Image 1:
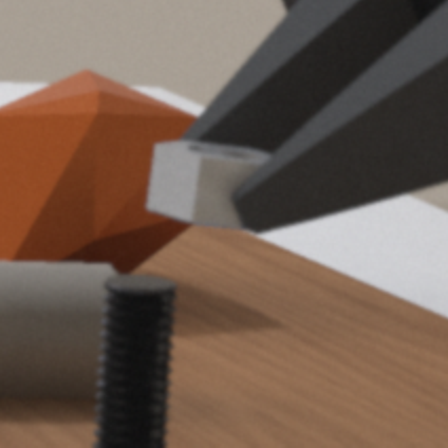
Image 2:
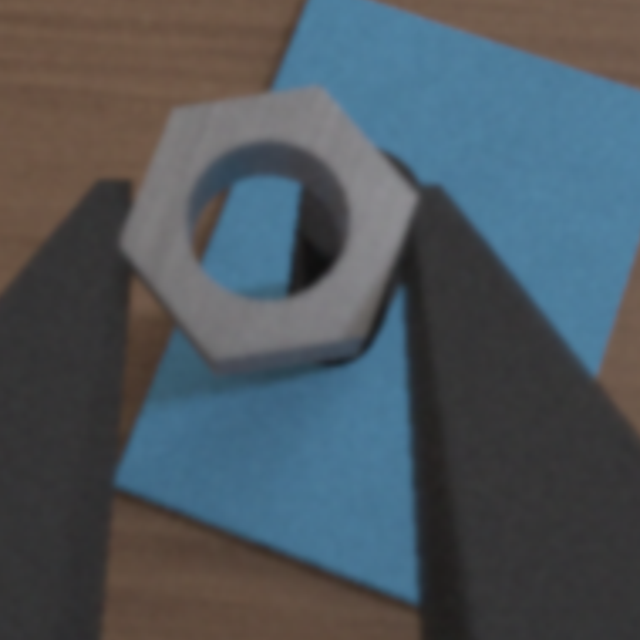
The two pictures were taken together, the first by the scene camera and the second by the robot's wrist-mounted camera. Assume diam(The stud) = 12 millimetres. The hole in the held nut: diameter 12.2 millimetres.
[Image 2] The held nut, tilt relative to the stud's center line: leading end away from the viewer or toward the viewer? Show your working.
Leading end at x=266, y=249
10 mm back along its center line: x=267, y=220
If it were straight, that would be at x=268, y=210
The difference has a component of 10.1 px toward the viewer
At about 12.89 px/mm, that's 10.1 / 12.89 = 0.8 mm
Its tail end leans asin(0.8 / 10) = 5° that way, so its leading end points away from the viewer
Answer: away

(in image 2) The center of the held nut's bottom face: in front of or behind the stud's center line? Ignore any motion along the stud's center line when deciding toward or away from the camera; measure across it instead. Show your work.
Image 2: leading end at x=266, y=249, stud at x=362, y=204
Image 1: leading end at x=217, y=218, stud at x=140, y=281
Let g be the gap along the axis, d the offset away from image 2's camera, and s the offset to the right in image 2
s ≈ -7.4 mm
In image 2 it looks -5.4 mm out along the axis: 0.33 g + 0.94 d + 0.08 s = -5.4
In image 1 it looks 10.3 mm out along the axis: 0.98 g - 0.06 d + 0.18 s = 10.3
Solving: g = 11.3 mm, d = -9.1 mm
Answer: in front
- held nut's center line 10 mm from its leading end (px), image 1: x=226, y=154
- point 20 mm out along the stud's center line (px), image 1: x=149, y=153
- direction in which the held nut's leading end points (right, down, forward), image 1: [-0.14, 0.99, -0.02]
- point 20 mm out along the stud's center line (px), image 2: x=384, y=119
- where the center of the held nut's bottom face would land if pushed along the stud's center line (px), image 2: x=264, y=286
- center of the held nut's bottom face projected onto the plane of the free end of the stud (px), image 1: x=212, y=291

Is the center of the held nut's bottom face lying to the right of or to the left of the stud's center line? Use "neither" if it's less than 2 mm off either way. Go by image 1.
right

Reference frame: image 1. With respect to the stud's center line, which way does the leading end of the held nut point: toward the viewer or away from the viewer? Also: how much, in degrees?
2° toward

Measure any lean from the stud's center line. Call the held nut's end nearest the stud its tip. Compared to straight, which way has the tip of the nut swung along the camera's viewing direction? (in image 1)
Toward the camera
